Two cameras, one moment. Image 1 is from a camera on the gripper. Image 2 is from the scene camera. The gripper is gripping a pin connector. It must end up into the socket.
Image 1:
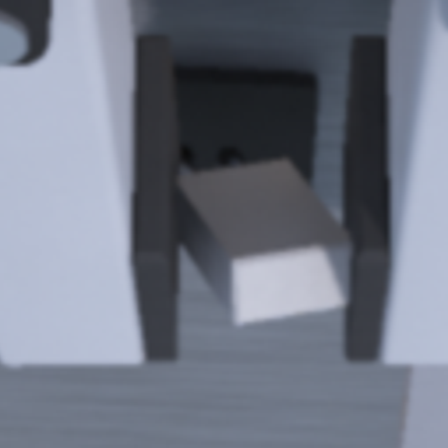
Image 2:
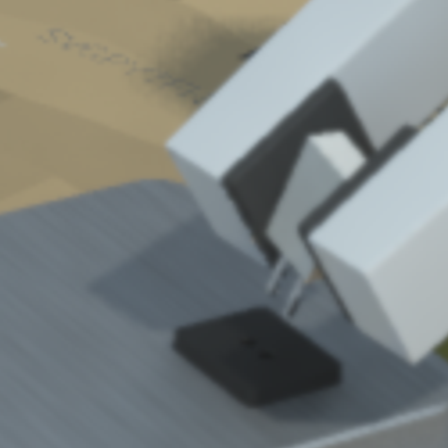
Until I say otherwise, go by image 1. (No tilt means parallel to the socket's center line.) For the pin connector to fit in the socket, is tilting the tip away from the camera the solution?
No
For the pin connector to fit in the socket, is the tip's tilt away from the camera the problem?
Yes
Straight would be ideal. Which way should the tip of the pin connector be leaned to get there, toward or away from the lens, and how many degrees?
Toward the lens, 9°
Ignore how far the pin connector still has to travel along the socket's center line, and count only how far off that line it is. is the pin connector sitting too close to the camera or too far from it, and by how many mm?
too close to the camera, 3 mm
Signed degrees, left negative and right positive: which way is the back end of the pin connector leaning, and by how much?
+17°
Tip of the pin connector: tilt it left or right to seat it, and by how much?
Right by 17°
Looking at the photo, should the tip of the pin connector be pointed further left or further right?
It should be pointed further right.
